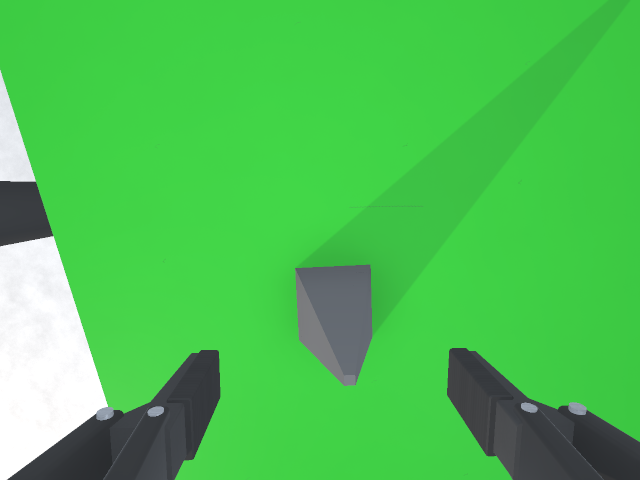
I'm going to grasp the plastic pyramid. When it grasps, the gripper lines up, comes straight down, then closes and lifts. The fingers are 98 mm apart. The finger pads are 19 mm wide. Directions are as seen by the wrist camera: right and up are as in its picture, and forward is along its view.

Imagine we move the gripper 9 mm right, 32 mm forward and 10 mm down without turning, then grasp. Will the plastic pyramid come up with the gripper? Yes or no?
Yes

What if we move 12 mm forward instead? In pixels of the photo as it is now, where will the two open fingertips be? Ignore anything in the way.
[227, 364] and [438, 363]

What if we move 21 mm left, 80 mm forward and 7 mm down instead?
[219, 341] and [373, 340]

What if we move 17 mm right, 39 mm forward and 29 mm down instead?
[271, 402] and [455, 401]
